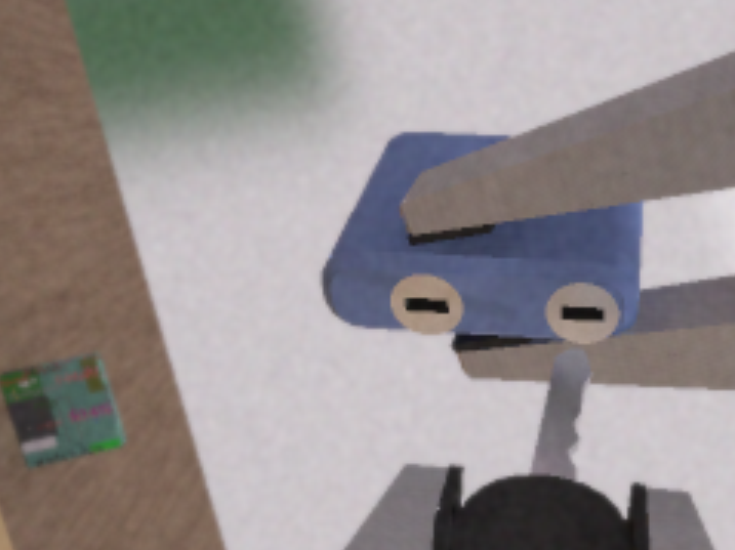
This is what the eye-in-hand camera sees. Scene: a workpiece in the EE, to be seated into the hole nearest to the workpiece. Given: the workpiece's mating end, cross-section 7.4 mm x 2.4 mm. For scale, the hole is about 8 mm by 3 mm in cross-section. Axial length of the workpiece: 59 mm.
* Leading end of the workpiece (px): [577, 354]
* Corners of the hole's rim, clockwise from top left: [560, 305], [604, 308], [604, 321], [560, 319]
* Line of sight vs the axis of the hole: 34.3°
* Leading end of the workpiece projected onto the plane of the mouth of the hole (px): [580, 334]
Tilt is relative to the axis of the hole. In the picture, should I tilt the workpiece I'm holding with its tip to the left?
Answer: Yes
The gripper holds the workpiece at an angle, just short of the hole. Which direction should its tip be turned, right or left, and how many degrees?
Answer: Left, 2.4 degrees
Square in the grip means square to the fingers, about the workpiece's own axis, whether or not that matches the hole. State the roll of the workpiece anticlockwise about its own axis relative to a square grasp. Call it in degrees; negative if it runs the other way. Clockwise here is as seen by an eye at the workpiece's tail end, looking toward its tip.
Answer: 0.0
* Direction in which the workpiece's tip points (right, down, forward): [0.11, -0.59, 0.80]
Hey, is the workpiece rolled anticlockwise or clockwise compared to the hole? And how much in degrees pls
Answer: 4.3° clockwise
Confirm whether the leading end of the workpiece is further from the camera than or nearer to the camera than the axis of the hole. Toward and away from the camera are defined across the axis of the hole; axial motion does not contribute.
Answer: Further
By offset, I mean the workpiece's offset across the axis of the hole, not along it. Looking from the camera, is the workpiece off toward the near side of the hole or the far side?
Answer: Far side
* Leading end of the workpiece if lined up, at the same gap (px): [580, 333]
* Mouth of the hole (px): [582, 313]
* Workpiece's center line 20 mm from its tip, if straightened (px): [568, 425]
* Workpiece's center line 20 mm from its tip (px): [563, 426]
